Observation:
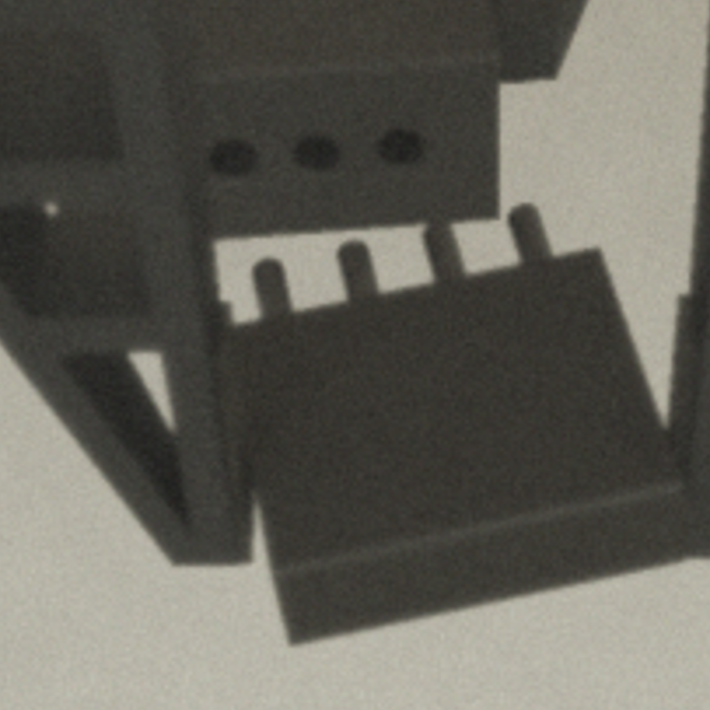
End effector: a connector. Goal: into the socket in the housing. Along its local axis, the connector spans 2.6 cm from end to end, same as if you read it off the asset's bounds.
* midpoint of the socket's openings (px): (275, 159)
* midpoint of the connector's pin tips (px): (395, 244)
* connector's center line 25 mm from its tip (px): (479, 552)
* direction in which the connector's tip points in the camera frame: [-0.18, -0.78, 0.60]
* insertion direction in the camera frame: [-0.09, -0.79, 0.61]
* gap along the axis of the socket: 9 mm
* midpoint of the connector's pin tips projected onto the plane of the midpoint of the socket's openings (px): (383, 145)
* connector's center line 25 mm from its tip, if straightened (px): (433, 557)
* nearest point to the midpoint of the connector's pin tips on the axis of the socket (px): (282, 258)
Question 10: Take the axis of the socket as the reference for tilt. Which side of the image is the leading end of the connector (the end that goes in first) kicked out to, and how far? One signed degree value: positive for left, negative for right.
5°
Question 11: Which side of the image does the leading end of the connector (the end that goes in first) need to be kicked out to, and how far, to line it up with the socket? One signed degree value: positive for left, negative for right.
-5°
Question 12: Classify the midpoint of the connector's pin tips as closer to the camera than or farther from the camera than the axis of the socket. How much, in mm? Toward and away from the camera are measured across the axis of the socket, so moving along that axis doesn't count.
0 mm
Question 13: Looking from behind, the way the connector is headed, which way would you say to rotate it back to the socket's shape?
Clockwise.
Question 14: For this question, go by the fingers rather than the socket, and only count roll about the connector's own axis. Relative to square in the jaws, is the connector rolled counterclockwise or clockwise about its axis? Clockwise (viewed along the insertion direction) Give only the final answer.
counterclockwise
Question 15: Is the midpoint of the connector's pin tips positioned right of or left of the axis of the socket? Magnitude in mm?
right, 7 mm
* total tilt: 5 deg
